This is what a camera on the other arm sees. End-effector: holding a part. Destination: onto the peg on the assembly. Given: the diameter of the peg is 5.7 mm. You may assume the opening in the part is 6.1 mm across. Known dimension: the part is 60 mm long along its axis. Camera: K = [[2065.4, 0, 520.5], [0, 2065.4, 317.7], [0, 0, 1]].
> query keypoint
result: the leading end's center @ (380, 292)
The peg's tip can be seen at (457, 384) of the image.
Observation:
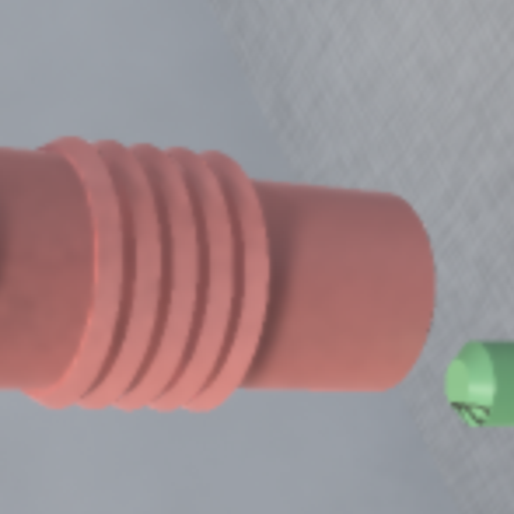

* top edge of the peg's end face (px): (457, 359)
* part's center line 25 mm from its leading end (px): (35, 270)
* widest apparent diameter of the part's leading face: 200 px
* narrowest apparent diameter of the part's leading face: 110 px
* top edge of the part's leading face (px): (383, 192)
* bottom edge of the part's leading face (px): (377, 392)
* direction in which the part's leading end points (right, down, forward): [0.79, 0.04, 0.61]
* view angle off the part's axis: 56 deg
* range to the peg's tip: 13.5 cm
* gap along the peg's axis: 0.0021 m
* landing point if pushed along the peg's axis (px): (407, 292)
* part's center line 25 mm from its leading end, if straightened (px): (16, 289)

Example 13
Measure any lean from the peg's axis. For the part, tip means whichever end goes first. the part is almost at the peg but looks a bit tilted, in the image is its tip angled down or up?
its tip is angled down.

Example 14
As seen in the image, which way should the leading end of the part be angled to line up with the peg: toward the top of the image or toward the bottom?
top

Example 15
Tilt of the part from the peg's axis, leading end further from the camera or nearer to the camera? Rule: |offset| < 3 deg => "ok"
further

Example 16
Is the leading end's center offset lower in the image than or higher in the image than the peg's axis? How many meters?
higher, 0.0062 m

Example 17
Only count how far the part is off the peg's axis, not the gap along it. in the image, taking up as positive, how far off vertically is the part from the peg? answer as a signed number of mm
+6.2 mm

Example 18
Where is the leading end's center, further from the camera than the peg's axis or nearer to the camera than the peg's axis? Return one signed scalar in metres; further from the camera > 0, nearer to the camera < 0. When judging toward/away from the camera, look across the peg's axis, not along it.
+0.0071

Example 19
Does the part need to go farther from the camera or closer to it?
Closer to the camera, by 7.1 mm.
